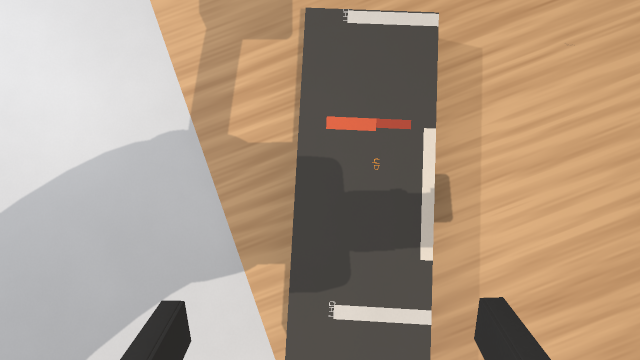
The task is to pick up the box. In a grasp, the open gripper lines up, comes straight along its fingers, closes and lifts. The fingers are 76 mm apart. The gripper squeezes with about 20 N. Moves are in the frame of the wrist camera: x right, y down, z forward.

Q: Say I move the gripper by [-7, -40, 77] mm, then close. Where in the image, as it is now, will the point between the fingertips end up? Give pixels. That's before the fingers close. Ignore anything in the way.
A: [310, 172]

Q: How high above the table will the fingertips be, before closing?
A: 7 mm

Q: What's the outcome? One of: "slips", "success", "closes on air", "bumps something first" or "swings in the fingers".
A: bumps something first

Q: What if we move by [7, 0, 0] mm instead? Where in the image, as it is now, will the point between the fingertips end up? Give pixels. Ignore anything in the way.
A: [357, 319]

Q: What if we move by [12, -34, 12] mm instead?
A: [371, 190]

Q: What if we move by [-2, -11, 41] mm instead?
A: [321, 250]

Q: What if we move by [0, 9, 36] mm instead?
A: [328, 308]

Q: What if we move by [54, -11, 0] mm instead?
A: [534, 276]

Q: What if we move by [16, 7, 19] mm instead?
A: [379, 320]

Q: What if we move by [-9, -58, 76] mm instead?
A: [307, 135]
